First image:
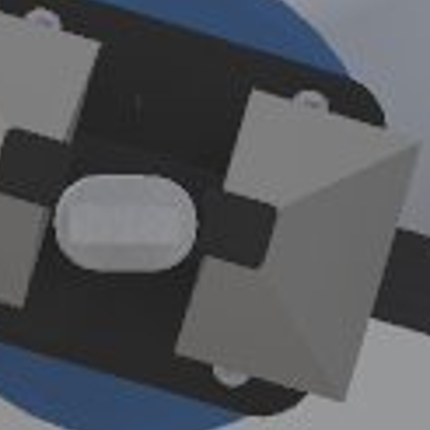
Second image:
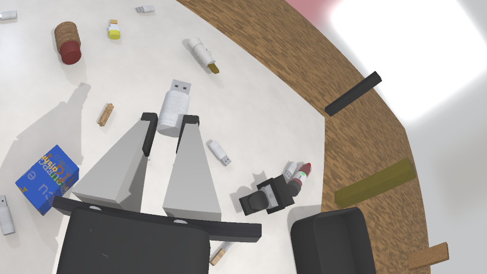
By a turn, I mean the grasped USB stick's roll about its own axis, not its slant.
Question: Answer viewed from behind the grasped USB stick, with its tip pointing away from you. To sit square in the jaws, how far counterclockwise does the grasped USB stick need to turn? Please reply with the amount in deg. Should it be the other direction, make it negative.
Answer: 16

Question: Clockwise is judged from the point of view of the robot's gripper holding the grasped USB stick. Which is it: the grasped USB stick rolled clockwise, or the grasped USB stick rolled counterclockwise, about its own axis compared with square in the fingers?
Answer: Clockwise

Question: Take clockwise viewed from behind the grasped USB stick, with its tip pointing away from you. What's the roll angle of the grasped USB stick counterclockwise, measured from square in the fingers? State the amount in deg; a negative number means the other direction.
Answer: -16

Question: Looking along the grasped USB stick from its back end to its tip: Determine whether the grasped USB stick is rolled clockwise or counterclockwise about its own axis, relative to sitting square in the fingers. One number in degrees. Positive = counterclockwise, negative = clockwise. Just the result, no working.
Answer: -16
